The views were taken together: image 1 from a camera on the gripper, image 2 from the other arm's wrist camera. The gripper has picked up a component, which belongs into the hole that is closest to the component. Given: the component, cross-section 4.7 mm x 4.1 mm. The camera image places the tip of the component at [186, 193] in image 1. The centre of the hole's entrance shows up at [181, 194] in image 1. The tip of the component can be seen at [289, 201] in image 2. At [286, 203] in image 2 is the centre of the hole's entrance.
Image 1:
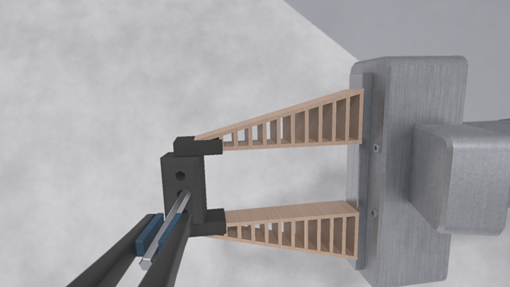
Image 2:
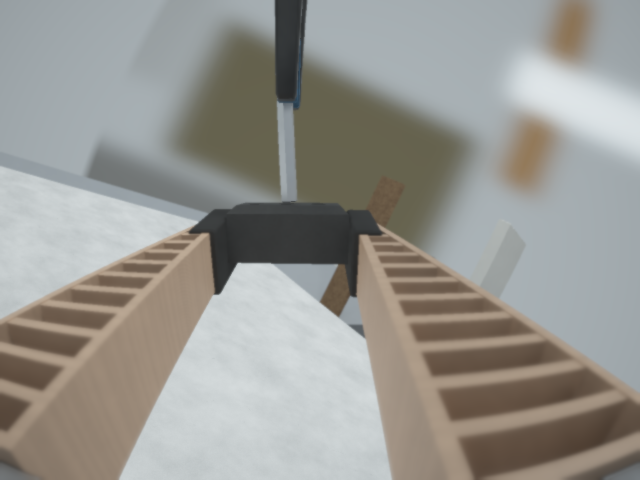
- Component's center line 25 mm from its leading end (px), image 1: [172, 217]
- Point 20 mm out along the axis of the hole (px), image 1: [170, 211]
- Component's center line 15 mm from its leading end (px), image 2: [286, 149]
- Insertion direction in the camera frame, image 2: [-0.01, 0.99, 0.15]
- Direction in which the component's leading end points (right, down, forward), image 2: [0.05, 0.99, 0.16]
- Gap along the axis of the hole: 0.7 mm
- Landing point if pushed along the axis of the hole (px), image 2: [289, 204]
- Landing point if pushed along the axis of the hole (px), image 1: [186, 192]
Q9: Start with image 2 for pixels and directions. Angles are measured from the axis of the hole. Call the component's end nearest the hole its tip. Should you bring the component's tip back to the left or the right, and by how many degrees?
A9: The left, 3.2°
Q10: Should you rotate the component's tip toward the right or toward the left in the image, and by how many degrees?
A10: Toward the left, 3.2°
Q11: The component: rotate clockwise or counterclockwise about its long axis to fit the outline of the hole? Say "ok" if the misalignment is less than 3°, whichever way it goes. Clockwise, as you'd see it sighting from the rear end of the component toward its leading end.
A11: Clockwise
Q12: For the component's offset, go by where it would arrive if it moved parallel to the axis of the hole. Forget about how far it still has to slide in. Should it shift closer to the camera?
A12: No
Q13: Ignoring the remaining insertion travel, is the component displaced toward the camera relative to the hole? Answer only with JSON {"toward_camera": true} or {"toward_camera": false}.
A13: {"toward_camera": true}
